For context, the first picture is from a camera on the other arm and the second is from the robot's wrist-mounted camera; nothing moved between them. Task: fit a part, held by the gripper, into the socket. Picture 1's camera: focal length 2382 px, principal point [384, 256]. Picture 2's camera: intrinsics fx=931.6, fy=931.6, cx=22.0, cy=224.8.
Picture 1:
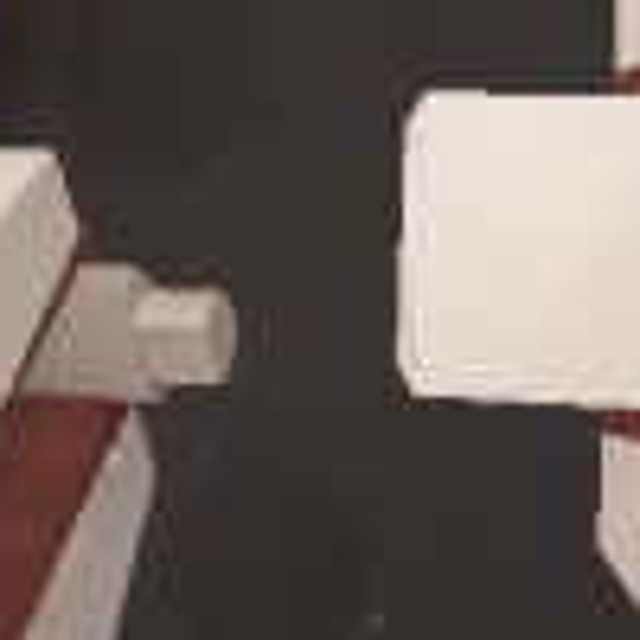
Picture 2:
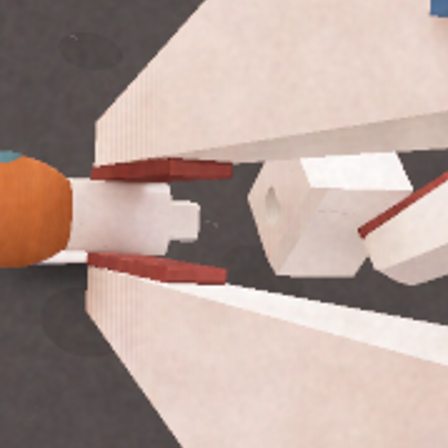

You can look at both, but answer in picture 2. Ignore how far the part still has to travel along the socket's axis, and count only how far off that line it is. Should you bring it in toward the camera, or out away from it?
Out away from it
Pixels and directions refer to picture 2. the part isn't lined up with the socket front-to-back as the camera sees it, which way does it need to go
back, away from the camera
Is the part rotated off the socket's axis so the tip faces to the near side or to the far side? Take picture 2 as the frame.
Far side
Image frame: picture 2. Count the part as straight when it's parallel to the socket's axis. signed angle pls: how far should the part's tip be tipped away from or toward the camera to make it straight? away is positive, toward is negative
-2°
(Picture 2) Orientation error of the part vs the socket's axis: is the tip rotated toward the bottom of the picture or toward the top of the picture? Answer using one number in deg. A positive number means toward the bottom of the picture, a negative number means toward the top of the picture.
2
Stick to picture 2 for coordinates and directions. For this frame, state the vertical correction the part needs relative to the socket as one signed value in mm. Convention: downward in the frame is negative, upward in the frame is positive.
+3.1 mm
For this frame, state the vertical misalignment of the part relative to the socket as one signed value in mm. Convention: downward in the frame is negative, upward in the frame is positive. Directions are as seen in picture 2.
-3.1 mm
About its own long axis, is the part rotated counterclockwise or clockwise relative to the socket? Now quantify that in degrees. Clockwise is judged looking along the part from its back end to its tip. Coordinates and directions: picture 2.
41° clockwise
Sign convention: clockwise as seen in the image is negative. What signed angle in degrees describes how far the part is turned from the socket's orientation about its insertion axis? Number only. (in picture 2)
-41
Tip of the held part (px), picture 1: [220, 338]
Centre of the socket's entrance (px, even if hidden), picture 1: [462, 255]
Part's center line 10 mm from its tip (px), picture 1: [83, 332]
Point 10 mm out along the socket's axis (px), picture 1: [321, 250]
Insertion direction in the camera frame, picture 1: [0.94, 0.04, -0.34]
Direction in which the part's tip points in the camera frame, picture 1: [0.96, 0.04, -0.29]
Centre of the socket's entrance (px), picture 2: [272, 205]
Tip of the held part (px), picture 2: [194, 222]
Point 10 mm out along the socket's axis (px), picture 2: [217, 203]
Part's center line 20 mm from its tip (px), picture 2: [75, 215]
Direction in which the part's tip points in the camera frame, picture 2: [0.97, 0.05, 0.22]
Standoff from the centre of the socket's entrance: 16.2 mm
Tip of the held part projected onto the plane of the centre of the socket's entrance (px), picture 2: [287, 224]
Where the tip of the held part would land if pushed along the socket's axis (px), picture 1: [447, 350]
